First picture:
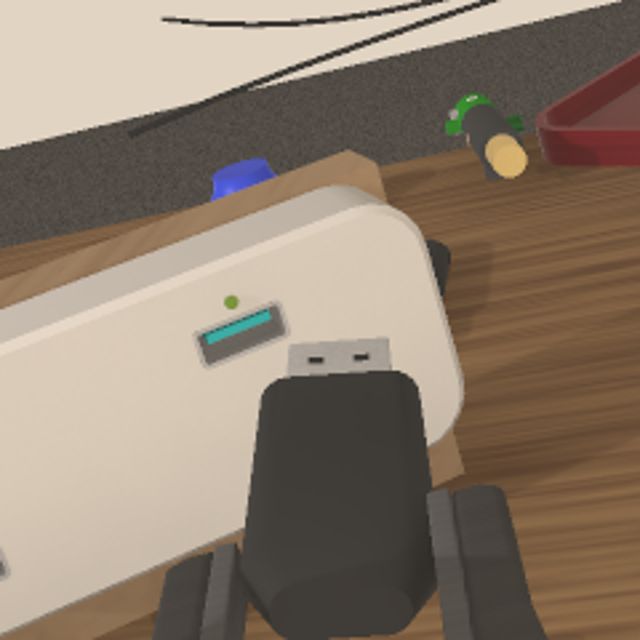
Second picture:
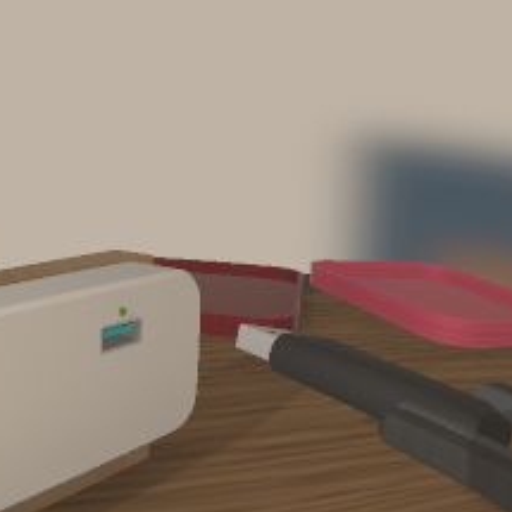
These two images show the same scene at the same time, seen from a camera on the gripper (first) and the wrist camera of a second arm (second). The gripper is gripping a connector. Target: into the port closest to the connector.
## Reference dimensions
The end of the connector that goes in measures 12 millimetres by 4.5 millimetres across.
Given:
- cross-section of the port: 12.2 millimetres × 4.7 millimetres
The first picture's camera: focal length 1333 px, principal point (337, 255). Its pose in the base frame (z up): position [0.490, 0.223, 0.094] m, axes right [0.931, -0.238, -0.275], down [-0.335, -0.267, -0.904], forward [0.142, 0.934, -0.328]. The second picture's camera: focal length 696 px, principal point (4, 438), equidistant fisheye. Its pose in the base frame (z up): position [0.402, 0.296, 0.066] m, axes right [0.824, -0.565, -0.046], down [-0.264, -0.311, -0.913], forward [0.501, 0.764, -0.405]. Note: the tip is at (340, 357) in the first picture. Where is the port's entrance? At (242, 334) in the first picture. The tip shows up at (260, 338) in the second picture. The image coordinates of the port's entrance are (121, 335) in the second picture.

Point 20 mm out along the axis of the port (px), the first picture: (282, 380)
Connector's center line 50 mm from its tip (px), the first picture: (341, 595)
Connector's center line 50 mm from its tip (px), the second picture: (479, 431)
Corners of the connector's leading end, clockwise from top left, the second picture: (239, 323), (285, 329), (280, 352), (234, 346)
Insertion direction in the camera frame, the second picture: [-0.64, -0.29, 0.72]
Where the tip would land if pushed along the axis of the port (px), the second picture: (139, 310)
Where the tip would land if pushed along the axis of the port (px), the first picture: (270, 291)
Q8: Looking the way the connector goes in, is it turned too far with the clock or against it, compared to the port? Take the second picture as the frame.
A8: With it
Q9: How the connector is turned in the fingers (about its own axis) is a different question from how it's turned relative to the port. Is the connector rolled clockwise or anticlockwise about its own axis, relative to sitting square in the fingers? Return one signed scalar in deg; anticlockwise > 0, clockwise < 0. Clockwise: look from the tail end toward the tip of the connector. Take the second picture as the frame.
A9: -12
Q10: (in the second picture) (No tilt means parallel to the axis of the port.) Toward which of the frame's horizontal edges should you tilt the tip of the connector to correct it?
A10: Toward the bottom edge
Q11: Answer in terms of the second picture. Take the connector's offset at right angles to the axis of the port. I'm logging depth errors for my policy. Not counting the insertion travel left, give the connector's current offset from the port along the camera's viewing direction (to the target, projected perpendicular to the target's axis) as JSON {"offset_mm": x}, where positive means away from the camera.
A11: {"offset_mm": 4.0}
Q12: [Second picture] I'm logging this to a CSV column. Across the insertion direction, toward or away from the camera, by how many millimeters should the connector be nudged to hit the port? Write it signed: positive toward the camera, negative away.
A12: 4.0
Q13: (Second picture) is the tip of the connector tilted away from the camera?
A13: yes
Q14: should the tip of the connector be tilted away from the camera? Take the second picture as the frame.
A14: no
